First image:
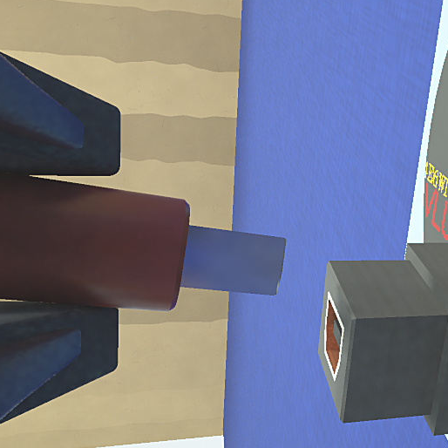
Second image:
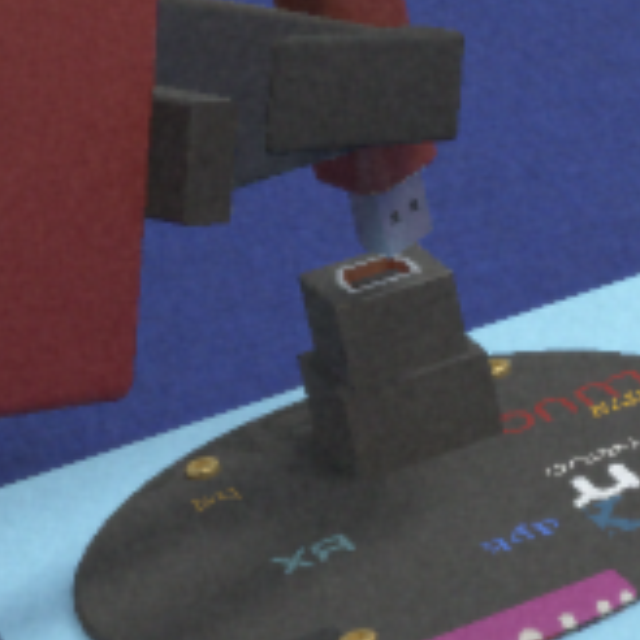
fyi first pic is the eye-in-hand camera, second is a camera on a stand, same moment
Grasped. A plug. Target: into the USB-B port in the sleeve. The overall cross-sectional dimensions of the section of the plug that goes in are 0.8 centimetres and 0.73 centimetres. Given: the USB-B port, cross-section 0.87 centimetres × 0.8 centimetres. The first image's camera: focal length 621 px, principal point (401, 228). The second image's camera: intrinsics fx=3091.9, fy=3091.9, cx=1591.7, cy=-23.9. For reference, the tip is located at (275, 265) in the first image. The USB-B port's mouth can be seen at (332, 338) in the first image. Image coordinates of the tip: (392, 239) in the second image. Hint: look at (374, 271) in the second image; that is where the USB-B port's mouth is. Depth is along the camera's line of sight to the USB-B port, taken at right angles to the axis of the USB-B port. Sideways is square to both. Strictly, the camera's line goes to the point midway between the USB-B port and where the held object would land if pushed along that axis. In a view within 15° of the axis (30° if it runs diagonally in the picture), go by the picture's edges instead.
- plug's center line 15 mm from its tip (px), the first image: (151, 251)
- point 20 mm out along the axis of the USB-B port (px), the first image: (181, 345)
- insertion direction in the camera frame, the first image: [0.94, 0.01, 0.33]
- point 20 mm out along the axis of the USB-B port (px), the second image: (347, 143)
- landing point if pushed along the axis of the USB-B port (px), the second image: (404, 295)
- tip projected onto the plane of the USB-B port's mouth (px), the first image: (340, 265)
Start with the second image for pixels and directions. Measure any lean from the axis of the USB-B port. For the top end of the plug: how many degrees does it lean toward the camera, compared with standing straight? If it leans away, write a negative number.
+10°
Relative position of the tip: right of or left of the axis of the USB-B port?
right
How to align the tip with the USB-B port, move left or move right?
left
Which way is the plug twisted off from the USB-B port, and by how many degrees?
Counterclockwise, 24°
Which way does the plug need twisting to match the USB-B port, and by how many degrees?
Clockwise, 24°
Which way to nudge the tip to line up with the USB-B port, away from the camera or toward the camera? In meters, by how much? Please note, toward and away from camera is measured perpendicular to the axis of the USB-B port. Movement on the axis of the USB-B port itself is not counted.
0.011 m away
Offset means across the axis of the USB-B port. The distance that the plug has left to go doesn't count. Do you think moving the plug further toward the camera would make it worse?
Yes
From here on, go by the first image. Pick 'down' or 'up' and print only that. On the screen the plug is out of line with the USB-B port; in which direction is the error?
up
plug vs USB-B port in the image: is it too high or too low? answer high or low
high
